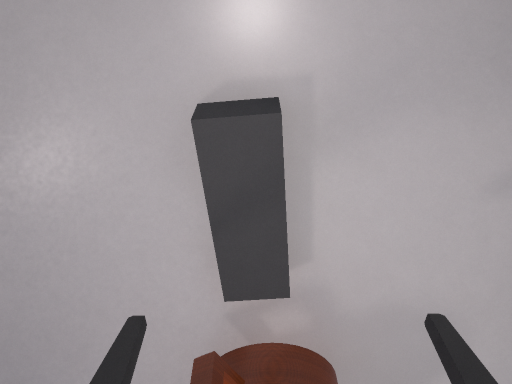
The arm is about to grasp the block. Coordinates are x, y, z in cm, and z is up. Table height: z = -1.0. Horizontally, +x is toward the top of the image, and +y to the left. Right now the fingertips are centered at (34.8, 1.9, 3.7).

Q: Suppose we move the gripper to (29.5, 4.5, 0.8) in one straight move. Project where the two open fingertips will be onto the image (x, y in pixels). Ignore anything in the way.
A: (124, 346) and (319, 344)

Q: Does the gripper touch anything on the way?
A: No.
